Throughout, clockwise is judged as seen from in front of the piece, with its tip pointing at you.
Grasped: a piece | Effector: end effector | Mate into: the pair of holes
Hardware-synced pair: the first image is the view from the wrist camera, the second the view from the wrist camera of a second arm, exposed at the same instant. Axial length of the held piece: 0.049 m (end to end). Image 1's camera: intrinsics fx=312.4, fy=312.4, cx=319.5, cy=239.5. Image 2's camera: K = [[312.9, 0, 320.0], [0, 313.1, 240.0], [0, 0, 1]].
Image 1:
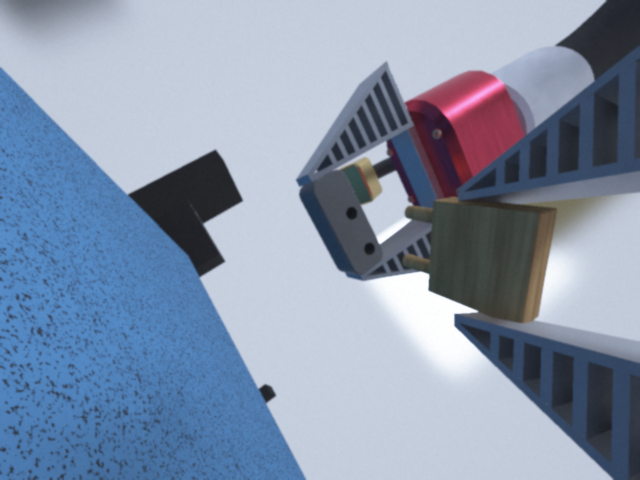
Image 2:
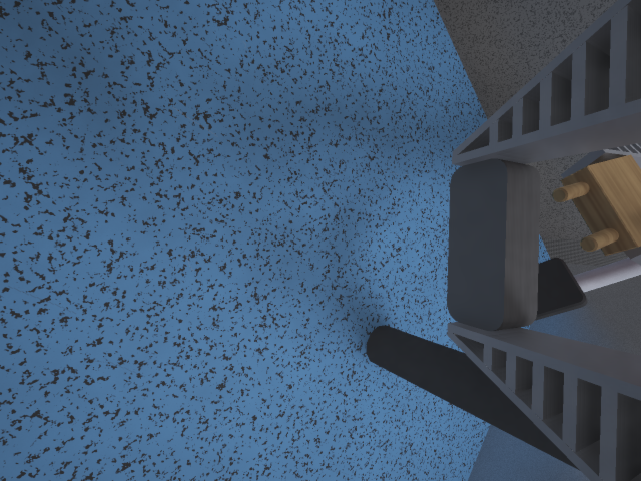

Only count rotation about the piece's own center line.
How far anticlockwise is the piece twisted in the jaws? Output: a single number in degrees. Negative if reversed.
-14

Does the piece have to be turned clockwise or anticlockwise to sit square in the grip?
Anticlockwise

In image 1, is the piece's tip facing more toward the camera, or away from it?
Away
